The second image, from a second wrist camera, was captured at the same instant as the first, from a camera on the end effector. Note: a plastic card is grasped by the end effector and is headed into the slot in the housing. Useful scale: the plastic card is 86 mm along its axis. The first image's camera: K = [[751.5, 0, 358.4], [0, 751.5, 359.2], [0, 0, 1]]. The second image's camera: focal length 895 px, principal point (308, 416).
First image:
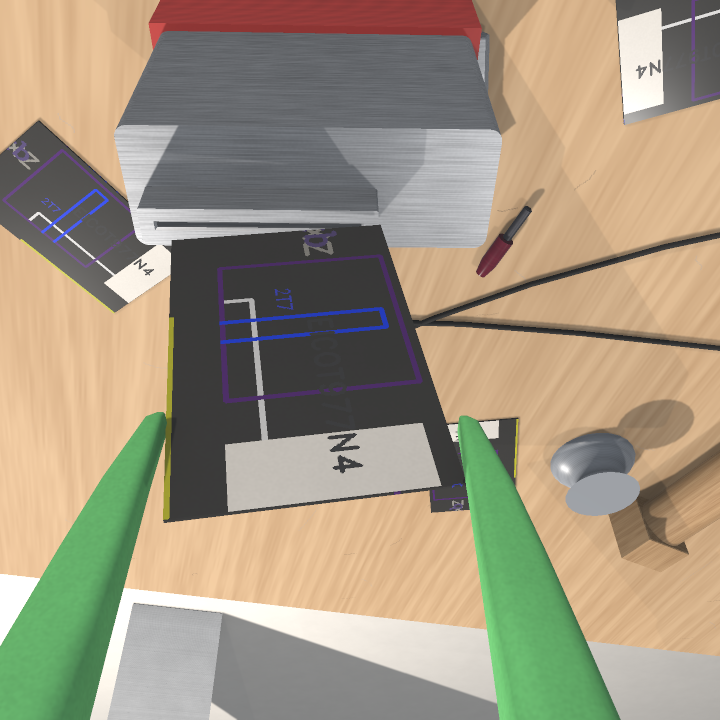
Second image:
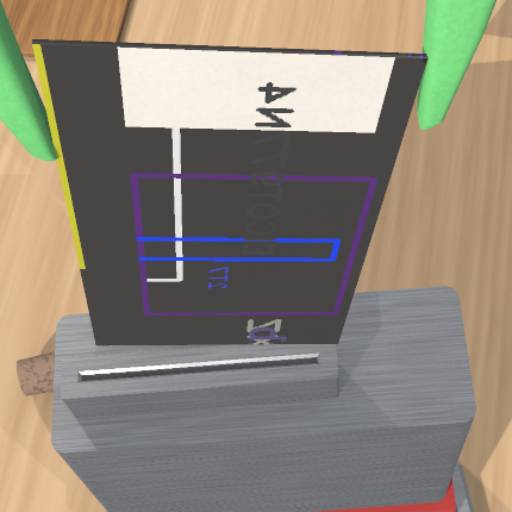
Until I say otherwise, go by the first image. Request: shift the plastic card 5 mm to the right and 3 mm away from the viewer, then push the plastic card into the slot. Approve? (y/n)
No. That move goes the wrong way. Tilt the plastic card's tail end 8 deg to the left, pivoting on its leading end. Move the plastic card 5 mm to the left and 3 mm away from the viewer. Then guide it straight in.
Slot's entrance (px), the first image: (259, 226)
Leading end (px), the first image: (277, 233)
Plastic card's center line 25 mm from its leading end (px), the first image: (286, 292)
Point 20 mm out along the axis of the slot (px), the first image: (252, 271)
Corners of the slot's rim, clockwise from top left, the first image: (159, 223), (358, 225), (358, 230), (160, 228)
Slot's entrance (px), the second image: (199, 367)
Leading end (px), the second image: (219, 343)
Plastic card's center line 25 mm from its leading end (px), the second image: (222, 284)
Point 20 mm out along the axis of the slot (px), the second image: (185, 326)
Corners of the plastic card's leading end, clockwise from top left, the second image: (102, 342), (331, 340), (332, 344), (102, 346)
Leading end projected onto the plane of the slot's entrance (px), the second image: (222, 356)
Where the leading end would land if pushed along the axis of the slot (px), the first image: (279, 219)
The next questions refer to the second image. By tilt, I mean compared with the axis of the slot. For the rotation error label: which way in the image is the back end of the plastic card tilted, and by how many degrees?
Right, 8°
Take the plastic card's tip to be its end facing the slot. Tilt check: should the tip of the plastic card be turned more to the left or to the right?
right
